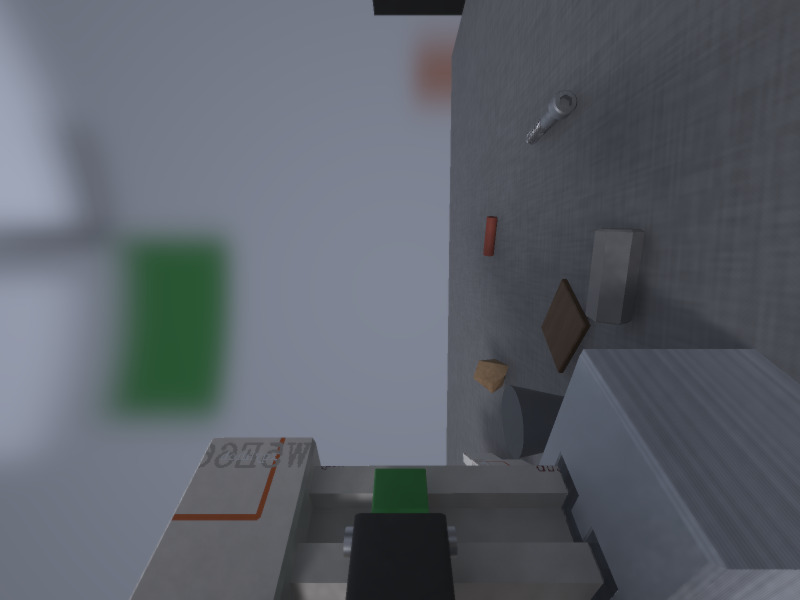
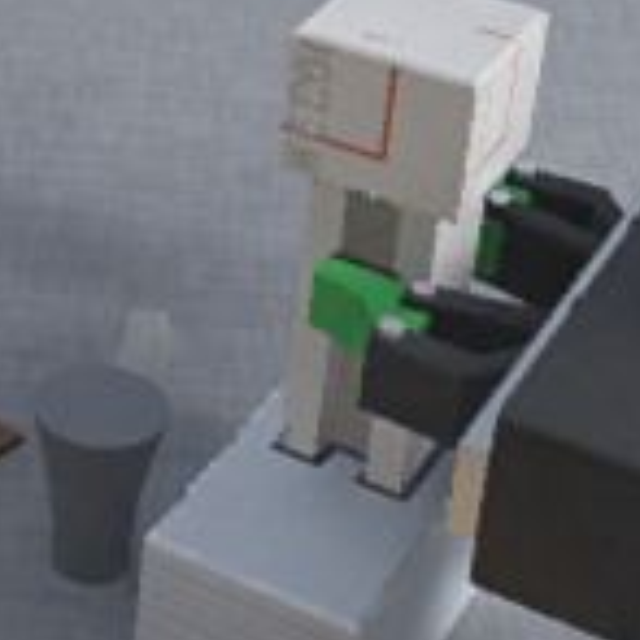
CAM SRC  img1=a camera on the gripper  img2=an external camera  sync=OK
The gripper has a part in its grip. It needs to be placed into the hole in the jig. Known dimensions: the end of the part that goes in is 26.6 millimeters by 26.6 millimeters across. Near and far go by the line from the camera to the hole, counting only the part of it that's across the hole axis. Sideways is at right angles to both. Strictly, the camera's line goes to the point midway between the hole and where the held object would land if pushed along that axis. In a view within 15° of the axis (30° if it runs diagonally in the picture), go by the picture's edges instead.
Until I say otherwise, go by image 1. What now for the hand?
It's lined up and straight, so slide it straight in.
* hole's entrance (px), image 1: [568, 539]
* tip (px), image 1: [566, 540]
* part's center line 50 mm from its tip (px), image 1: [382, 540]
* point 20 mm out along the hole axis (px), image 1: [494, 539]
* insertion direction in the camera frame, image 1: [1.00, 0.00, 0.00]
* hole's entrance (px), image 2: [367, 436]
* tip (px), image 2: [365, 438]
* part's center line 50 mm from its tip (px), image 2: [392, 238]
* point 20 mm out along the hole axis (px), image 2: [377, 359]
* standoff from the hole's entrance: 0.2 mm
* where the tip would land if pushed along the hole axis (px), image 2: [365, 439]
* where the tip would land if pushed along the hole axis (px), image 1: [567, 540]
